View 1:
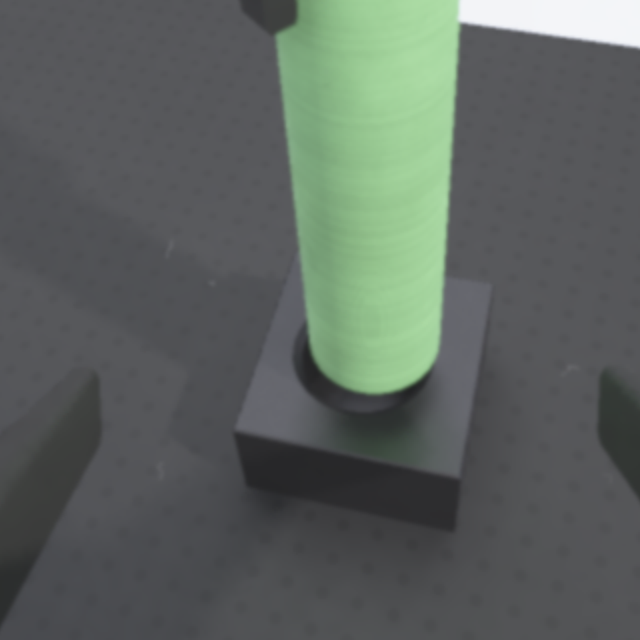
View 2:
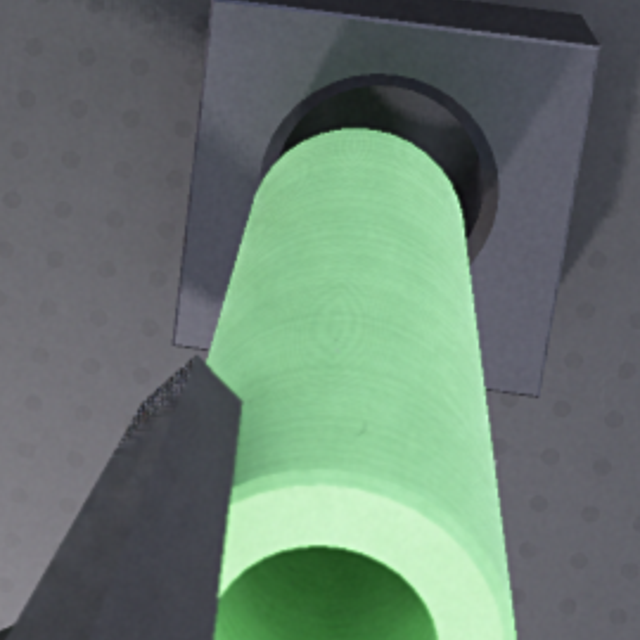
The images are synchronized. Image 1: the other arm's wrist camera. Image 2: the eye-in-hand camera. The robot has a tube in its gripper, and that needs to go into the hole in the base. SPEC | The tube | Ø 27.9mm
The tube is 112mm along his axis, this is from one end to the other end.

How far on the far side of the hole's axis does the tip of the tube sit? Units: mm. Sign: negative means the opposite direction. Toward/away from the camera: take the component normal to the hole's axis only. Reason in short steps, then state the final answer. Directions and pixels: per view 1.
View 1: tip at [374, 337], hole at [363, 352]
View 2: tip at [355, 233], hole at [378, 191]
Let g be the gap along the axis, d the offset away from view 1's camera, and s the offset to the right in view 1
s ≈ 2.6 mm
In view 1 it looks 3.2 mm out along the axis: 0.55 g + 0.83 d - 0.01 s = 3.2
In view 2 it looks -2.7 mm across the axis (right is positive): 0.99 d + 0.15 s = -2.7
Solving: g = 10.6 mm, d = -3.1 mm
Final answer: -3.1
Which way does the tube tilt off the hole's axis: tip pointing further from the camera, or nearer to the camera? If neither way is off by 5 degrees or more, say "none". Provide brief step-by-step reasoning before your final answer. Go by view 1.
Tip at [374, 337]
50 mm back along its center line: [370, 178]
If it were straight, that would be at [370, 178]
The difference has a component of 0.0 px nearer to the camera
At about 4.05 px/mm, that's 0.0 / 4.05 = 0.0 mm
Its rear end leans asin(0.0 / 50) = 0° that way
Final answer: none
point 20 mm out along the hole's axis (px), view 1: [361, 300]
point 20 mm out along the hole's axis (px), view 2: [376, 231]
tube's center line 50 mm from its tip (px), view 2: [345, 363]
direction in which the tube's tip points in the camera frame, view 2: [0.11, -0.26, 0.96]
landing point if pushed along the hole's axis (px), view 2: [357, 212]
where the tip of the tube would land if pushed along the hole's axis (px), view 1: [374, 363]
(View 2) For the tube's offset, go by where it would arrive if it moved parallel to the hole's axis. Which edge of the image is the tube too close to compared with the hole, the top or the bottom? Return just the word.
bottom
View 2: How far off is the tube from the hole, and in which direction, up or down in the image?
3.0 mm down
